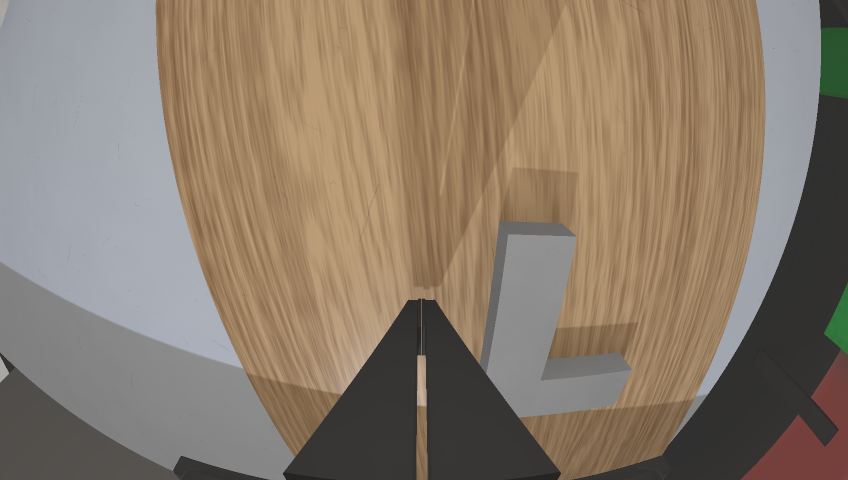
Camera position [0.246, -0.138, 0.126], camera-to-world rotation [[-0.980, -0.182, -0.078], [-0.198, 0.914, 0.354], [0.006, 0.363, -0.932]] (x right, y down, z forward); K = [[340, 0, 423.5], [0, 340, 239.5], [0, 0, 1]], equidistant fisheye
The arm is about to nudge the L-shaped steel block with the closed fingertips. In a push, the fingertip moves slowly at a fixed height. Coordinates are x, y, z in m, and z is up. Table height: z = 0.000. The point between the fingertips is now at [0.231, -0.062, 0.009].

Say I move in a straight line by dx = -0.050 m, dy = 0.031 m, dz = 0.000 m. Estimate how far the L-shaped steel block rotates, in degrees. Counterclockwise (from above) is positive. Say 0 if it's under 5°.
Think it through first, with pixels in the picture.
The push goes from [421, 312] to [510, 378].
In the picture, it goes mostly right.
The center of mass is at [541, 354].
The push's line passes below the center of mass.
Pushing right, below the center of mass, turns it counterclockwise.
Answer: 9
